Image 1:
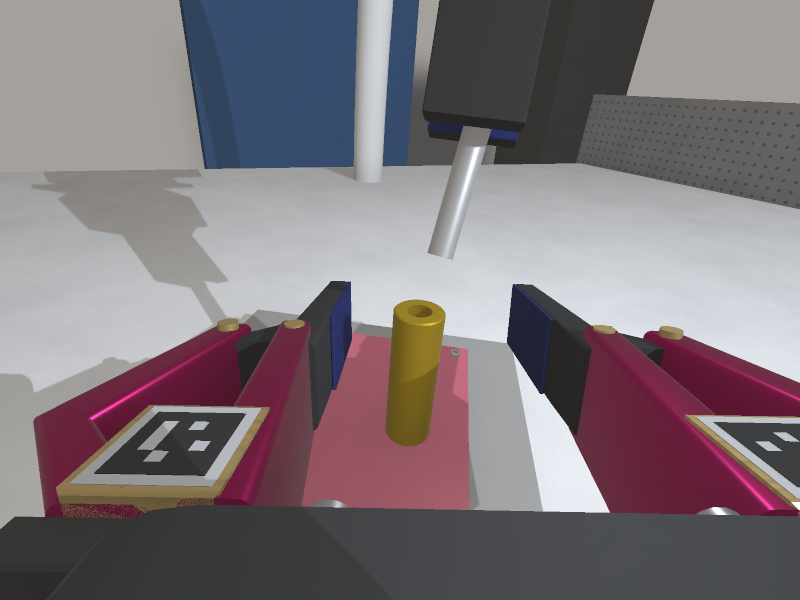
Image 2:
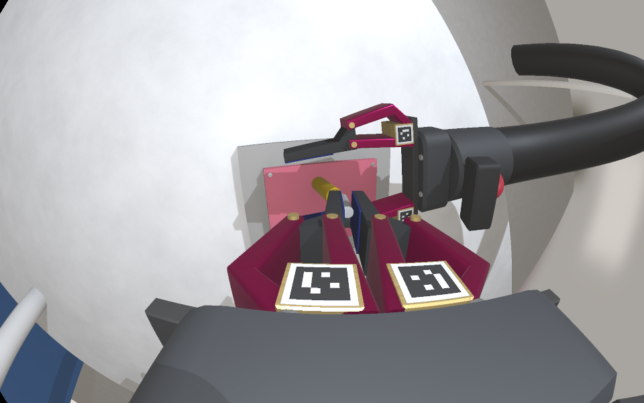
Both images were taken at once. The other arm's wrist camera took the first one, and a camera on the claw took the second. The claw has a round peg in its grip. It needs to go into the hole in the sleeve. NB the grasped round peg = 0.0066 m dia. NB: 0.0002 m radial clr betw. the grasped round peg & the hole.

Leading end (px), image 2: (342, 198)
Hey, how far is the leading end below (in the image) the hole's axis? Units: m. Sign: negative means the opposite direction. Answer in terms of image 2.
-0.0037
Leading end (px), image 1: (439, 256)
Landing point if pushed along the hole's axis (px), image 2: (334, 192)
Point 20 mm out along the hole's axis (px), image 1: (427, 241)
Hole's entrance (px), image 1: (419, 311)
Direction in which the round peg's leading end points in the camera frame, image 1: [-0.26, 0.95, 0.16]
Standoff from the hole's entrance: 0.0167 m
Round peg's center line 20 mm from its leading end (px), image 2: (344, 203)
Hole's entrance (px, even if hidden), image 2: (334, 196)
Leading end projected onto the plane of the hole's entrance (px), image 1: (432, 313)
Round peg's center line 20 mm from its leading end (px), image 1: (462, 177)
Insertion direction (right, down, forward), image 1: [-0.07, 0.88, 0.46]
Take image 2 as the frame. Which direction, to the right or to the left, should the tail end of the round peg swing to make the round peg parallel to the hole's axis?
Right
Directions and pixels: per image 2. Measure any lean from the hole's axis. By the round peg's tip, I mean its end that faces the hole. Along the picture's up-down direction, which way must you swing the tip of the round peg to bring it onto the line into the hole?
Upward
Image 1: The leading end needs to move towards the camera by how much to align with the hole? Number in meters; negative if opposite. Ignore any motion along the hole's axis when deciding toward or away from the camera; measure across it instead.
-0.0006
